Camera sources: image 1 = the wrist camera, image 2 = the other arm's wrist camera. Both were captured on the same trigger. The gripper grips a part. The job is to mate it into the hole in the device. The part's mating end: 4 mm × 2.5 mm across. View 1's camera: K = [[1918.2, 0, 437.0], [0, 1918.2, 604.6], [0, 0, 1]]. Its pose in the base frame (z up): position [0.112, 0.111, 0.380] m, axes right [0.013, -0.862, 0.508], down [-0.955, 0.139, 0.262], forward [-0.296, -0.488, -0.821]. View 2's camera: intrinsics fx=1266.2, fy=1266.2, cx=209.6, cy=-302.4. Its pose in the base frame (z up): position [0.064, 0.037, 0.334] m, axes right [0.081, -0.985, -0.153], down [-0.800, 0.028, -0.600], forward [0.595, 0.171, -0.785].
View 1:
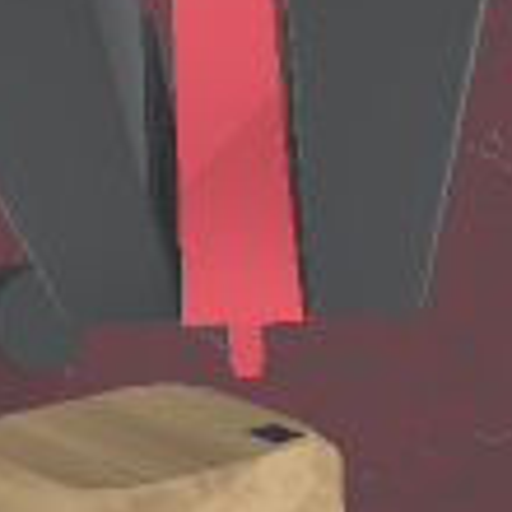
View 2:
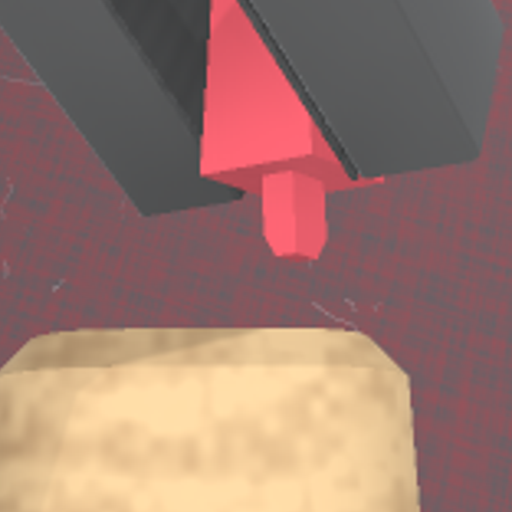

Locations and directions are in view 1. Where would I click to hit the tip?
(248, 372)

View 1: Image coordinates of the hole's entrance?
(274, 433)

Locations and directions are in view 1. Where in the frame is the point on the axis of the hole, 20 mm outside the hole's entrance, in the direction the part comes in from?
(259, 180)

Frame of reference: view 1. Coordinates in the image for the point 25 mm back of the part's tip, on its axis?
(226, 44)

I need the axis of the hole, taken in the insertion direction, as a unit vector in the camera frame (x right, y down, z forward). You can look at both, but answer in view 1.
[0.02, 0.92, 0.38]

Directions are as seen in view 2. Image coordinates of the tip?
(296, 257)

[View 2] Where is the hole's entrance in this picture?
(319, 336)

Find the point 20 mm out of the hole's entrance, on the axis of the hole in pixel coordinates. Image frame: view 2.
(303, 32)

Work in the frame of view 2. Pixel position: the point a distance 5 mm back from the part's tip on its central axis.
(293, 180)

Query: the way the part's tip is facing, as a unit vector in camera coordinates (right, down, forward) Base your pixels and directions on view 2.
[0.01, 0.83, -0.56]

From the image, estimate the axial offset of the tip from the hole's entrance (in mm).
5 mm

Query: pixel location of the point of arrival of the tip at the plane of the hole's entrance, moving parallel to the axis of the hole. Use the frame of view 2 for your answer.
(299, 339)

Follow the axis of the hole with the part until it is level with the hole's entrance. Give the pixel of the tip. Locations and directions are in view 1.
(252, 432)

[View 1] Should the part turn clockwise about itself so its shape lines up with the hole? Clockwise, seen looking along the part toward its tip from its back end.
no

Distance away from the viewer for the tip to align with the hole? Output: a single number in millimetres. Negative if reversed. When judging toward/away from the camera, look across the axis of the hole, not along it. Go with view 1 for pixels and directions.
-1

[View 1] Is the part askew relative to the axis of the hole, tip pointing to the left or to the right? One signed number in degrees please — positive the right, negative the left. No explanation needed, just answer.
0
